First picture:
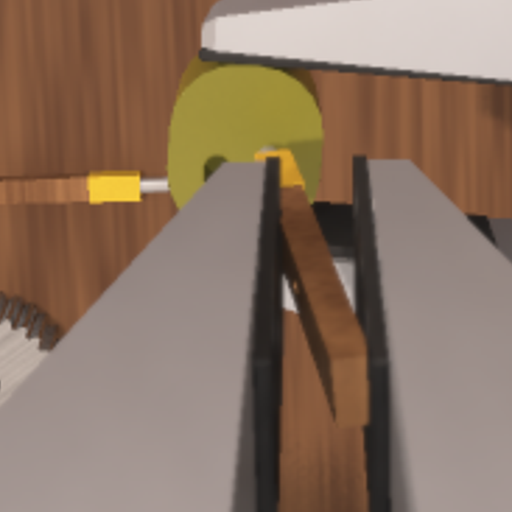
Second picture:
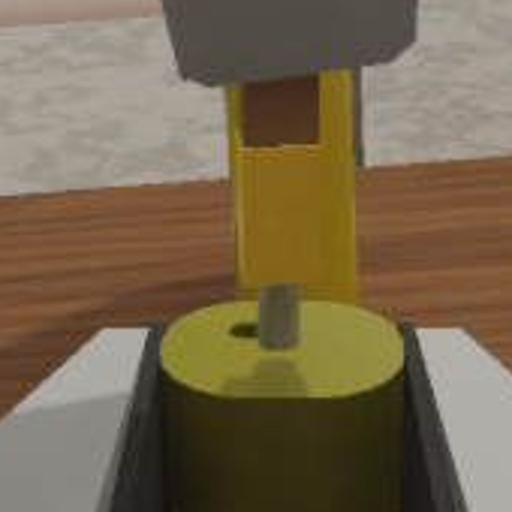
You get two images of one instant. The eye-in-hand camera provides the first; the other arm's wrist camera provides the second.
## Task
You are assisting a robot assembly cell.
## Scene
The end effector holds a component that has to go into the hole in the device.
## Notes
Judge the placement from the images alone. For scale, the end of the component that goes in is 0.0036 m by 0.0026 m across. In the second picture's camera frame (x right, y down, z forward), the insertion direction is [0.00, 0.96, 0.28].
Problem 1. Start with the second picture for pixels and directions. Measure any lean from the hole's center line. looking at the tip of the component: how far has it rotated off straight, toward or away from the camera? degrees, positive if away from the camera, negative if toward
+6°
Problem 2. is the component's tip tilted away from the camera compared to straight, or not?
yes
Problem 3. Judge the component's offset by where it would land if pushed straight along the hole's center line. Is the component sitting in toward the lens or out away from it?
in
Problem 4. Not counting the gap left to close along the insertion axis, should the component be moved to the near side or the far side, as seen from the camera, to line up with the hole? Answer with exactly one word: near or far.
far
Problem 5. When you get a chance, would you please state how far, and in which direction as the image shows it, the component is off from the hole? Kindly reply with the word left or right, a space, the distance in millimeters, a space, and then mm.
right 2 mm
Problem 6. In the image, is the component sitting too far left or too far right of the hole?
Right
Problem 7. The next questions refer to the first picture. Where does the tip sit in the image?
(268, 160)
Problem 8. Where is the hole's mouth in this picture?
(216, 172)
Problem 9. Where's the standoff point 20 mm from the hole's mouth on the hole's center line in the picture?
(211, 229)
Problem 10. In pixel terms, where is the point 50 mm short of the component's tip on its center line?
(334, 338)
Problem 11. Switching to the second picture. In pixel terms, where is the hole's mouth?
(251, 329)
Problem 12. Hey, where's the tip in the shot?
(278, 342)
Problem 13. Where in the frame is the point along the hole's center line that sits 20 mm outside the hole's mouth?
(250, 116)
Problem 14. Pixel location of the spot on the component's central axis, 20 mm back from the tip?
(278, 128)
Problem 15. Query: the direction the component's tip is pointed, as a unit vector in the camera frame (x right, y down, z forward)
[0.00, 0.92, 0.38]
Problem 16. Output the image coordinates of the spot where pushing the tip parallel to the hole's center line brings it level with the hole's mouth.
(278, 361)
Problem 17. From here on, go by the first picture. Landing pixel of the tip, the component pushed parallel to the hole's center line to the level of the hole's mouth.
(268, 156)
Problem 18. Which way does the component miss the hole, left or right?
right
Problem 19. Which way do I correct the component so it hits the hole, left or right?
left
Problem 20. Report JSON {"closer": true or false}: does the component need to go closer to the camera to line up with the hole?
{"closer": false}
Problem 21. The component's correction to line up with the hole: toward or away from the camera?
Away
